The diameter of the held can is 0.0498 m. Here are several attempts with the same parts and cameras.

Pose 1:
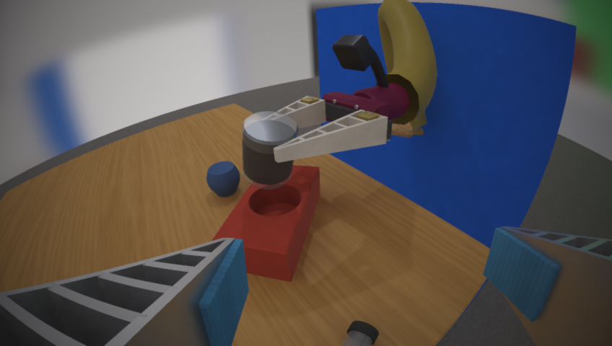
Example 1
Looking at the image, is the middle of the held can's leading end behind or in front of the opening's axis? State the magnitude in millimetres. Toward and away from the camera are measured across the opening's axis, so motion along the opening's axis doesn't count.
10.0 mm behind
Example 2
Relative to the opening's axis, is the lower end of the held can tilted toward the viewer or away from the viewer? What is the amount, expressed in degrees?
17 degrees away
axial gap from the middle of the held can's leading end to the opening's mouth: 27.6 mm

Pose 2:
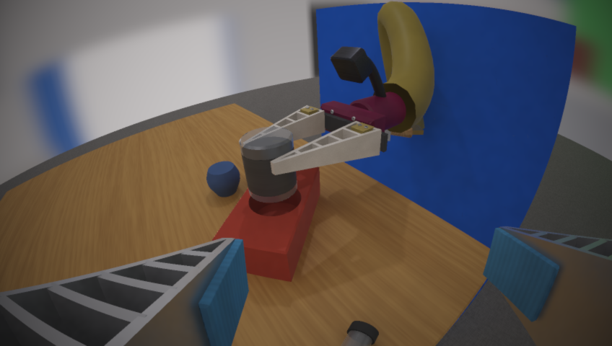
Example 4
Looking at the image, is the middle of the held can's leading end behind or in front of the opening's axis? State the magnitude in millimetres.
0.0 mm
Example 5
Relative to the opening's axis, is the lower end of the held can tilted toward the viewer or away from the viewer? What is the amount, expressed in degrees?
0 degrees
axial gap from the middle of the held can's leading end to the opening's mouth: 12.3 mm

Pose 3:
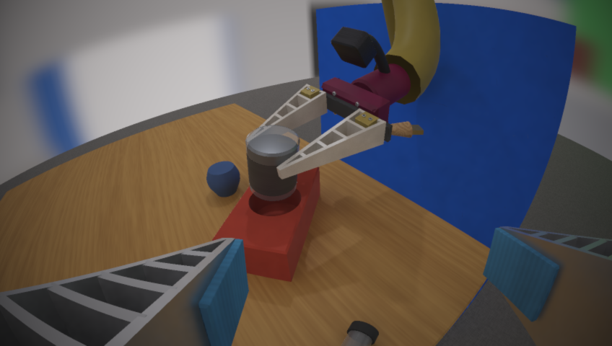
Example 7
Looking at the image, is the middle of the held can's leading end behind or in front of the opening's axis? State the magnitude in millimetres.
9.4 mm behind
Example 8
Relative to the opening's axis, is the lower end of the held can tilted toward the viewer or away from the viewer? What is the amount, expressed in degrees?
12 degrees away
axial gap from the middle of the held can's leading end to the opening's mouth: 11.6 mm

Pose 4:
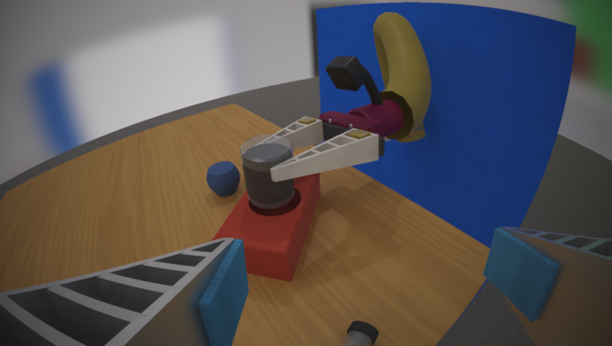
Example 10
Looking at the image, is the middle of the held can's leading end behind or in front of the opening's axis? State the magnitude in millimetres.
6.3 mm behind
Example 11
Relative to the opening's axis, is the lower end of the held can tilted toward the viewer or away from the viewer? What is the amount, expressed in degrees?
6 degrees away
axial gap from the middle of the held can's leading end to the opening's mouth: 2.6 mm

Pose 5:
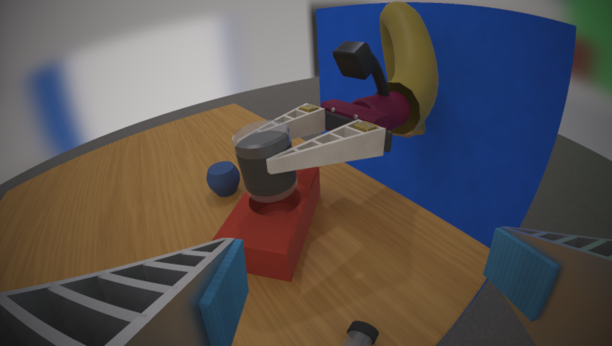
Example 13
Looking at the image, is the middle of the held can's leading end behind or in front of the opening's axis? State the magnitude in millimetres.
11.4 mm in front
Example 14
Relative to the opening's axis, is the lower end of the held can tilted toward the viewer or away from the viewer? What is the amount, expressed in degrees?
4 degrees away
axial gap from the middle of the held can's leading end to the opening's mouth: 23.3 mm

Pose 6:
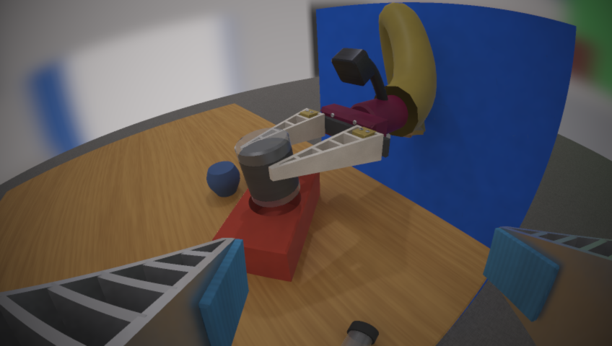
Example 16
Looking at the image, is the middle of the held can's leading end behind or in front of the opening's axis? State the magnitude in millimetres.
7.7 mm in front
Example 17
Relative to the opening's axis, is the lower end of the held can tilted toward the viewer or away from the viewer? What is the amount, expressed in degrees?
2 degrees away
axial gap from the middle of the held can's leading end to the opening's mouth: 14.0 mm

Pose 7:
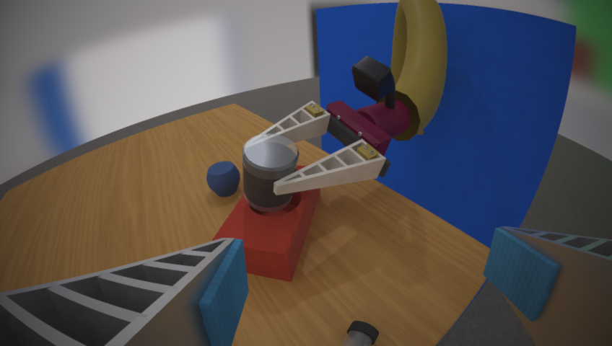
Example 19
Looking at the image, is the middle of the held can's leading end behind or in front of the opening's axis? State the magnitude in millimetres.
1.1 mm in front
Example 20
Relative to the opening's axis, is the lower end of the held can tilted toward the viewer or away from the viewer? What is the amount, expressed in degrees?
16 degrees away
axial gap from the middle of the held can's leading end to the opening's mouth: 8.9 mm
